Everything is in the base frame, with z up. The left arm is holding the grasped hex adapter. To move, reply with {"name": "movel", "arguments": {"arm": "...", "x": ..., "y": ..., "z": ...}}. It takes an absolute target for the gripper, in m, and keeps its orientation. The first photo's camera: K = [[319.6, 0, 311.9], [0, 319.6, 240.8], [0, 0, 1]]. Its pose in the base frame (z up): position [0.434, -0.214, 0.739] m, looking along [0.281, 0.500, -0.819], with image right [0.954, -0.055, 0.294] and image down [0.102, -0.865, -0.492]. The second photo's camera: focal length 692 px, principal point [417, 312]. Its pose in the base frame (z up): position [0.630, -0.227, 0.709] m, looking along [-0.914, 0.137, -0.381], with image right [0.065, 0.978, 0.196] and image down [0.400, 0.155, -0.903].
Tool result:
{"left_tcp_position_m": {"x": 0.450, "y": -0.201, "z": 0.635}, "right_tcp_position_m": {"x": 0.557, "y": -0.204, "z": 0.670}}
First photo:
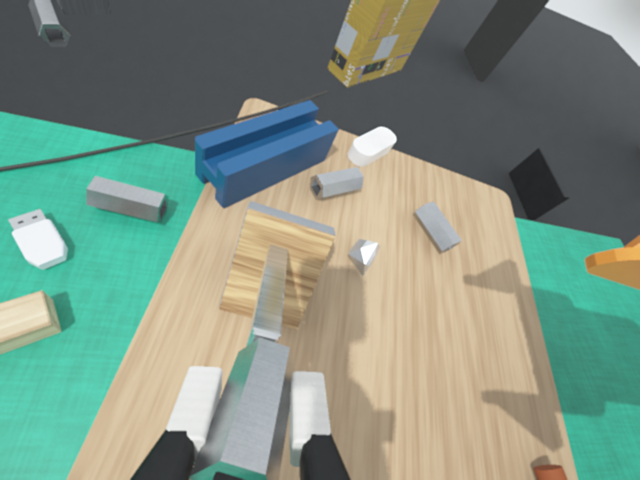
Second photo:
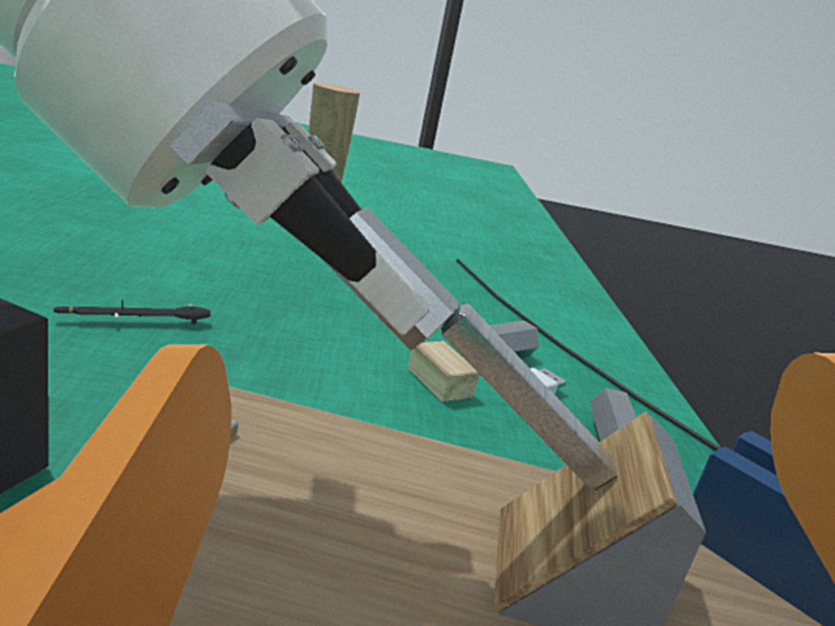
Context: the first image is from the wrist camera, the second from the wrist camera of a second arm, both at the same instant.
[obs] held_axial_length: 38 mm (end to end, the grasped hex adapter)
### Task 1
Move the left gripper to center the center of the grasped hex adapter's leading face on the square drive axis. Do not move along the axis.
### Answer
{"name": "movel", "arguments": {"arm": "left", "x": 0.448, "y": -0.198, "z": 0.639}}
